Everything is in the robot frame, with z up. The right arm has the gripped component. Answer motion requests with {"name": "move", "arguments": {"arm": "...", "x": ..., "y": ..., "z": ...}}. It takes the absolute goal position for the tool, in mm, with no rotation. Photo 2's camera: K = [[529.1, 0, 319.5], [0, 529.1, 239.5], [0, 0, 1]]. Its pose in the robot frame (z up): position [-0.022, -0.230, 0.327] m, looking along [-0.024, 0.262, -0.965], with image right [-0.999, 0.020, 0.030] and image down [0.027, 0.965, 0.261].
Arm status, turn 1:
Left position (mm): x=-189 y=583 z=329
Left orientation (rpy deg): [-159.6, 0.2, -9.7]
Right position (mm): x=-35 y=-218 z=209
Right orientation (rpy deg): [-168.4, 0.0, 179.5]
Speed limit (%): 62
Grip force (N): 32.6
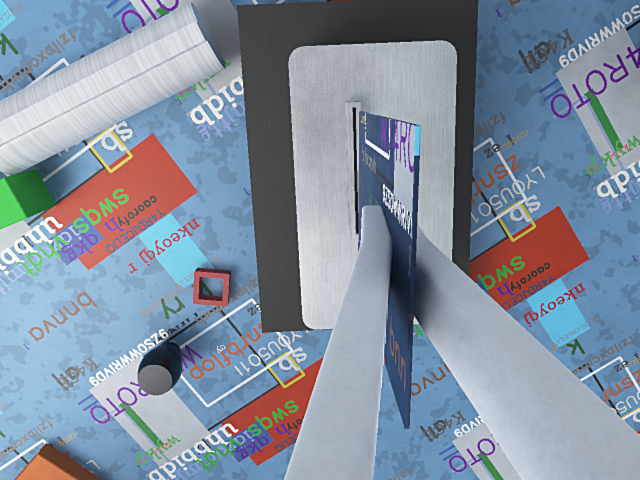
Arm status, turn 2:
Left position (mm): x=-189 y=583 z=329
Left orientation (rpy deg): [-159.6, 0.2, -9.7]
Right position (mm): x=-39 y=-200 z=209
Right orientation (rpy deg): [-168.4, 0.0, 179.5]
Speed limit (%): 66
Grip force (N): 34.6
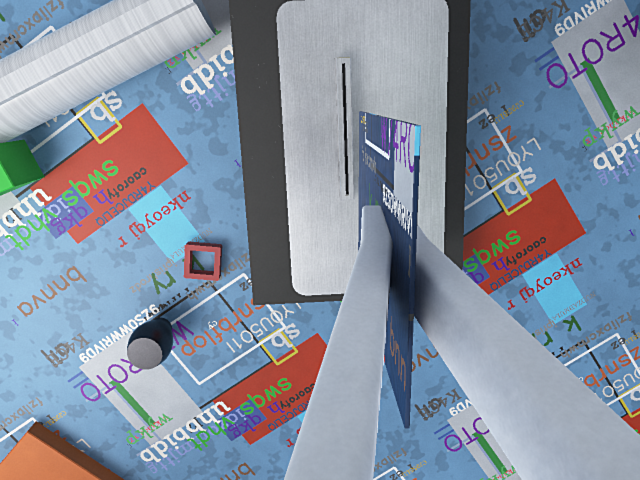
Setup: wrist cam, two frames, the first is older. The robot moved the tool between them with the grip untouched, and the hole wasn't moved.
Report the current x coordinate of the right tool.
-39
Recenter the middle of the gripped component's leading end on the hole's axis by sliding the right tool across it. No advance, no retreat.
{"name": "move", "arguments": {"arm": "right", "x": -39, "y": -217, "z": 209}}
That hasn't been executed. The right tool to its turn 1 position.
{"name": "move", "arguments": {"arm": "right", "x": -35, "y": -218, "z": 209}}
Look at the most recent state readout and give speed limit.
66%
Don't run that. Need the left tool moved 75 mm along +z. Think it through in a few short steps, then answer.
Now at x=-189 y=583 z=329
Move by x=0 y=0 z=75
x: -189 + 0 = -189
y: 583 + 0 = 583
z: 329 + 75 = 404
Final answer: {"name": "move", "arguments": {"arm": "left", "x": -189, "y": 583, "z": 404}}
